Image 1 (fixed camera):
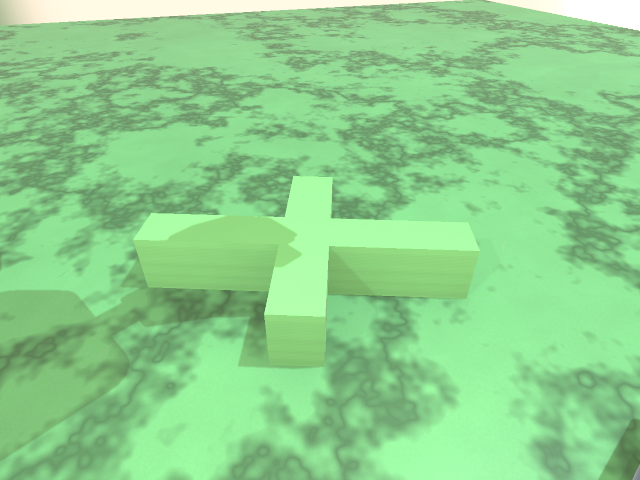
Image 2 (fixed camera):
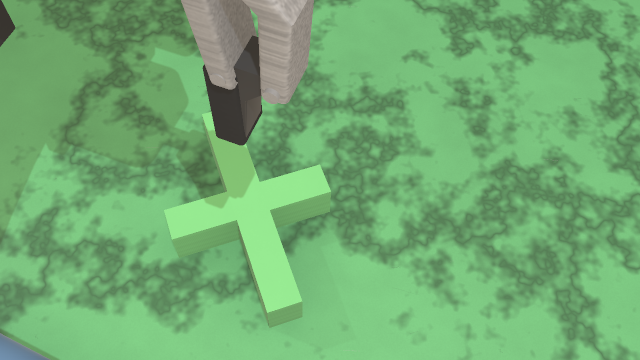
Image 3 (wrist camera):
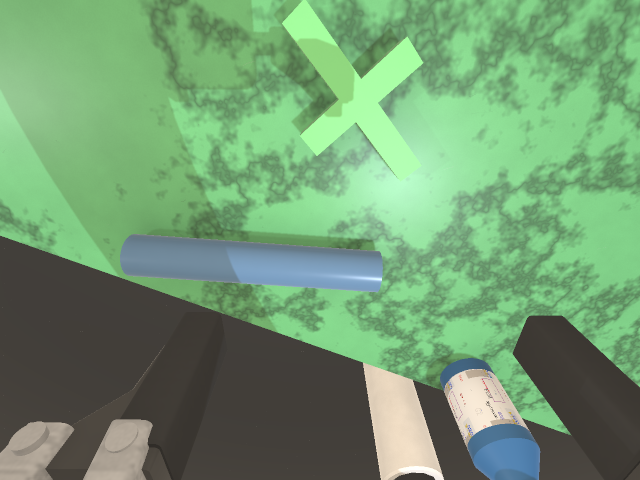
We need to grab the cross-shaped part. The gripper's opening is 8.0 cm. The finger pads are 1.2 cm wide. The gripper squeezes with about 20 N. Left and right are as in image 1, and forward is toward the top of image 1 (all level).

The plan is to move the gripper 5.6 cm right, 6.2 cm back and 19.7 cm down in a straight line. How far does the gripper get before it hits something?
About 16.8 cm
